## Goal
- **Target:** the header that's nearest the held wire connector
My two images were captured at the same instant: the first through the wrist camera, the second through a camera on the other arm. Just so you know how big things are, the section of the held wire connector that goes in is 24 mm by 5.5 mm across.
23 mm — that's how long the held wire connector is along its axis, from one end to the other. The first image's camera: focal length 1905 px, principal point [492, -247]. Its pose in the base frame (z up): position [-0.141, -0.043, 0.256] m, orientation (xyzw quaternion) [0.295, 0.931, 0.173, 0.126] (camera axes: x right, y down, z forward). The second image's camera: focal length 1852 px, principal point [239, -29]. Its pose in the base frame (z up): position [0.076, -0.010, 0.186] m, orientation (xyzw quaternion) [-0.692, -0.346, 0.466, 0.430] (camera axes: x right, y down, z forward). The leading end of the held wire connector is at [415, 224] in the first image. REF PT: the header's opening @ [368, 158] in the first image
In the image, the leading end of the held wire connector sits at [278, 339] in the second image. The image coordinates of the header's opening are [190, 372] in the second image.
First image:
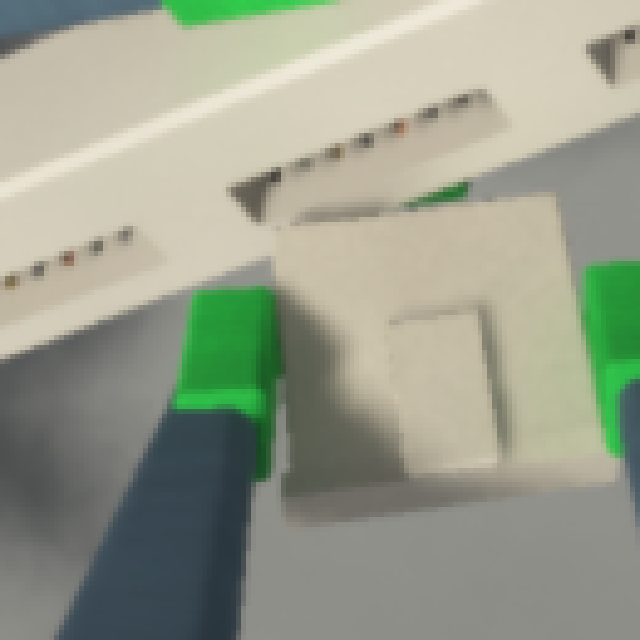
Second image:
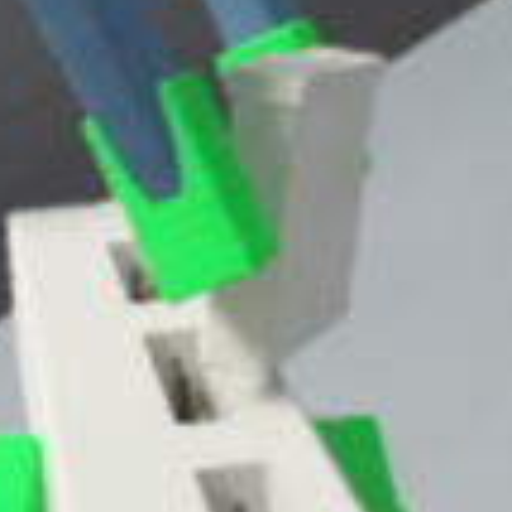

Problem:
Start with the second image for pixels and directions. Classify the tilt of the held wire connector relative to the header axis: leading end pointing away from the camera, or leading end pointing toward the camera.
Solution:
Toward
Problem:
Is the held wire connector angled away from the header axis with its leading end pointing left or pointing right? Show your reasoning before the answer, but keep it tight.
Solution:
Leading end at [278, 339]
20 mm back along its center line: [308, 93]
If it were straight, that would be at [263, 93]
The difference has a component of 45.3 px right
At about 12.46 px/mm, that's 45.3 / 12.46 = 3.6 mm
Its back end leans asin(3.6 / 20) = 10° that way, so its leading end points left
=> Left
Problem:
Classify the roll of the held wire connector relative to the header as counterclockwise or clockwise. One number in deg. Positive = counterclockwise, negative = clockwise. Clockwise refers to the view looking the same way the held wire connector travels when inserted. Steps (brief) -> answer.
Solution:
Across its leading end, its midline runs from [246, 332] to [310, 345]
Matched to the header, that would run from [245, 336] to [311, 341]
So it's rolled about 28° clockwise
=> -28
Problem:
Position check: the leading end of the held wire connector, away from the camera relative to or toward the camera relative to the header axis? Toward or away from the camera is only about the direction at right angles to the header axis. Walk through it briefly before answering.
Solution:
The second image: leading end at [278, 339], header at [190, 372]
The first image: leading end at [415, 224], header at [368, 158]
Let g be the gap along the axis, d the offset away from the second image's camera, and s the offset to the right in the second image
s ≈ 7.2 mm
In the second image it looks 2.1 mm out along the axis: 0.95 g + 0.31 d - 0.01 s = 2.1
In the first image it looks 3.8 mm across the axis (right is positive): 0.93 d + 0.37 s = 3.8
Solving: g = 1.9 mm, d = 1.2 mm
=> Away
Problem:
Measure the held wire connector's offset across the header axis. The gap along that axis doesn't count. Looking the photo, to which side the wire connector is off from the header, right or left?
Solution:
Right
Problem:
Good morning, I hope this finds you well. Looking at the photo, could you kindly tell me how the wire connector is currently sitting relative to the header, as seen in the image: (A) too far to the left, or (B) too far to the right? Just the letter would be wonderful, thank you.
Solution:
B
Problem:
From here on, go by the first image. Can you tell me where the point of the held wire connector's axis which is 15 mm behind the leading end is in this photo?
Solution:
[439, 395]
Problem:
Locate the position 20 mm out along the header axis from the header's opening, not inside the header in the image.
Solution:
[370, 370]
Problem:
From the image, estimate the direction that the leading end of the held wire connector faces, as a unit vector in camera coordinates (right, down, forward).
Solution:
[-0.15, -0.72, 0.67]
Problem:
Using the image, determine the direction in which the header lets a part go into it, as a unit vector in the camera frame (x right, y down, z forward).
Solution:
[-0.06, -0.61, 0.79]
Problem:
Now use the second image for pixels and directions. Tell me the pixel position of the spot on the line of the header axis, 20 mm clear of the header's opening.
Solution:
[175, 125]
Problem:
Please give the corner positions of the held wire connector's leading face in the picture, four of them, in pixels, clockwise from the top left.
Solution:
[196, 364], [288, 304], [349, 316], [265, 379]
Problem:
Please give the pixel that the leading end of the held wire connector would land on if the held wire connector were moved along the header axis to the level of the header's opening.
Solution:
[279, 361]
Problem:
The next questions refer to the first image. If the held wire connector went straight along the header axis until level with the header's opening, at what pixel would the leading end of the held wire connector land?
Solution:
[414, 206]
